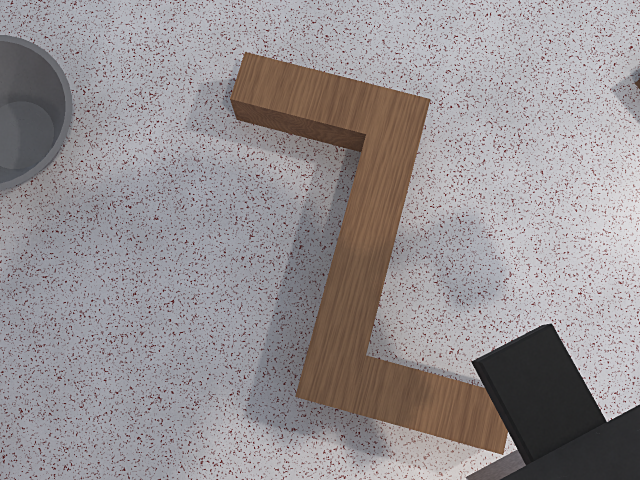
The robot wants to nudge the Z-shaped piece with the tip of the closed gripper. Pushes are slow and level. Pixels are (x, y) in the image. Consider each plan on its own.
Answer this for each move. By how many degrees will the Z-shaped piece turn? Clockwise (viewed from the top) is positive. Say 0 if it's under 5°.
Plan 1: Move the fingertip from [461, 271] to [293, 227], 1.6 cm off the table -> 0
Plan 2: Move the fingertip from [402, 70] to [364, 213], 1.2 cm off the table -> 0
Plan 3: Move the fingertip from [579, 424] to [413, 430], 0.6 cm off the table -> 18
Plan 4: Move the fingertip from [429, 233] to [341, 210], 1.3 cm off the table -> -16
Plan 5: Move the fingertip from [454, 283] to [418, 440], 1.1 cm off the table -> 11
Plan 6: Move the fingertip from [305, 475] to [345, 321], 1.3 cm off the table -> 0
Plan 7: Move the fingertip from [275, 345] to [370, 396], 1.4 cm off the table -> -20
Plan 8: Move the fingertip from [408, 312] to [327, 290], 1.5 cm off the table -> 16
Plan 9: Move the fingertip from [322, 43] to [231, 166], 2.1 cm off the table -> -25
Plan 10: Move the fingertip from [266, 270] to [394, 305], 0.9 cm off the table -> -22
